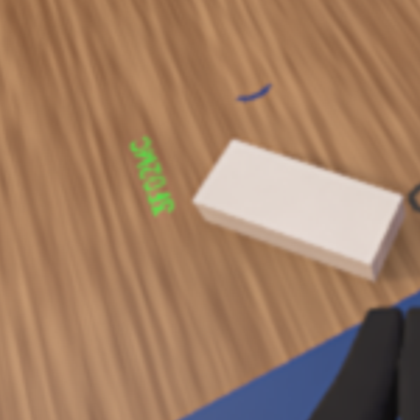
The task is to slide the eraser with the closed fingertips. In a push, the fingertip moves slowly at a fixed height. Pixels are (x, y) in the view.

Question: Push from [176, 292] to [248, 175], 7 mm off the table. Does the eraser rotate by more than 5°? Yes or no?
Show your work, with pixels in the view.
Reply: In the view, it goes mostly up.
The center of mass is at [301, 208].
The push's line passes left of the center of mass.
Pushing up, left of the center of mass, turns it clockwise.
Answer: Yes
